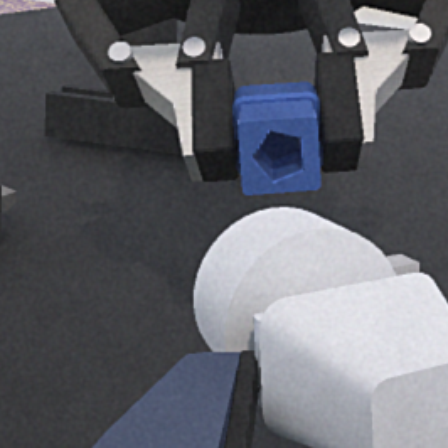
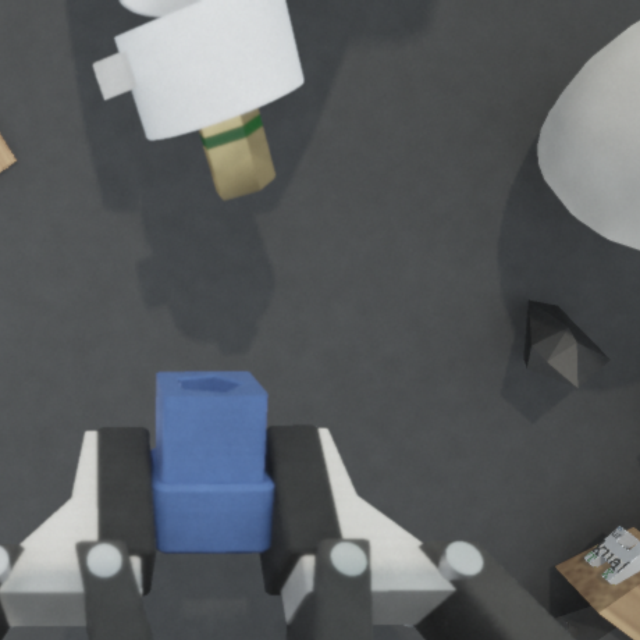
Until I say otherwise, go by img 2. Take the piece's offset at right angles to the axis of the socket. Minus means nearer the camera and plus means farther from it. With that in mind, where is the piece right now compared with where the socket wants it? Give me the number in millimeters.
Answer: +8.5 mm

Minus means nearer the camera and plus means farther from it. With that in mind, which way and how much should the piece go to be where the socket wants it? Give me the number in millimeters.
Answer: -8.5 mm

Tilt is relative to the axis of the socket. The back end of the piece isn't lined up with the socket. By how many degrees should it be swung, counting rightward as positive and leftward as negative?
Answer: +17.4°

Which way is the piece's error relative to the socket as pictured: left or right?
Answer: Right

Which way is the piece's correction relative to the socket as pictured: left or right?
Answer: Left

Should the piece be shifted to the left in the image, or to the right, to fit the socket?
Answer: It should be shifted to the left.

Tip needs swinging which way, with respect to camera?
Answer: Toward the camera.
